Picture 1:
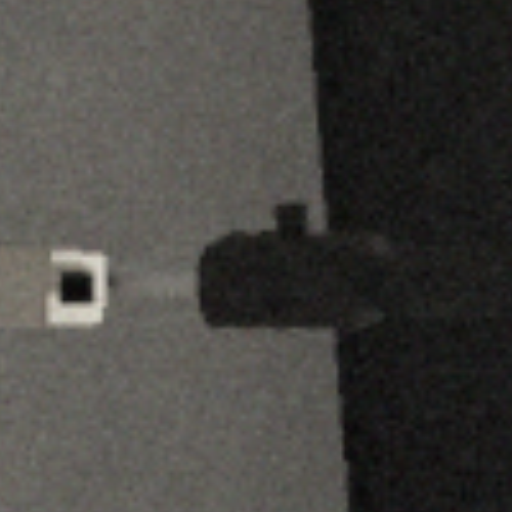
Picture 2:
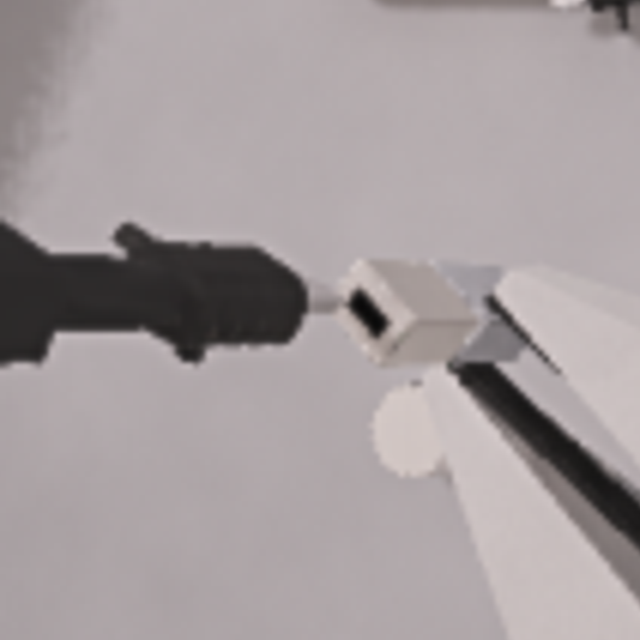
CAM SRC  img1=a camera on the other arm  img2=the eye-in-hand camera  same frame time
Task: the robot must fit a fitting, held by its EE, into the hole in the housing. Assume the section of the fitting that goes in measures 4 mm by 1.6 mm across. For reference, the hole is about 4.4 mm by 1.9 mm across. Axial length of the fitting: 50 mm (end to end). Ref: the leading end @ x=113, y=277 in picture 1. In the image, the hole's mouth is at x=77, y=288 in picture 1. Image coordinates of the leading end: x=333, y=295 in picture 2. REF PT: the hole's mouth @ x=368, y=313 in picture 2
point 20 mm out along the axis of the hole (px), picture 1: x=328, y=291
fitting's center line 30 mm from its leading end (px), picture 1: x=488, y=282
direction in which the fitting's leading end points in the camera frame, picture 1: [-0.98, -0.01, 0.21]
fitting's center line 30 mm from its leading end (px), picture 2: x=69, y=292
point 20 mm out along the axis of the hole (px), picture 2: x=209, y=313
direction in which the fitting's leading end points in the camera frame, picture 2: [0.38, -0.01, 0.92]
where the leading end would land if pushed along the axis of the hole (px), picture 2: x=341, y=295
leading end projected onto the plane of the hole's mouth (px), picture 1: x=100, y=276
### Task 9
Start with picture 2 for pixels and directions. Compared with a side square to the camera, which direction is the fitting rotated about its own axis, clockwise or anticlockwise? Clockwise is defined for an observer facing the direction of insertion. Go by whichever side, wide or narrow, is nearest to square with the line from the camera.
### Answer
clockwise
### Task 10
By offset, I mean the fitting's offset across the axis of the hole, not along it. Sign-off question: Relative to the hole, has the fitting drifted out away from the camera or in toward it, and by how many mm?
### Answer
Out away from the camera, 2.9 mm
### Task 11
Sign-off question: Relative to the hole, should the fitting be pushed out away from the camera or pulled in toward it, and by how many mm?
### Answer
In toward the camera, 2.9 mm
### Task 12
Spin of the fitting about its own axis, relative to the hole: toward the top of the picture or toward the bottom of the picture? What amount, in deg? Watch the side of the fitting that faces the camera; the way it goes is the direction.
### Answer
Can't tell exactly from this view: somewhere between 35 deg up and 6 deg up. I'd look again from closer, or from another side.
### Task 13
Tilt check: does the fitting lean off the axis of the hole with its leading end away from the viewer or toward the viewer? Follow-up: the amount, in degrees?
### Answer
0 deg
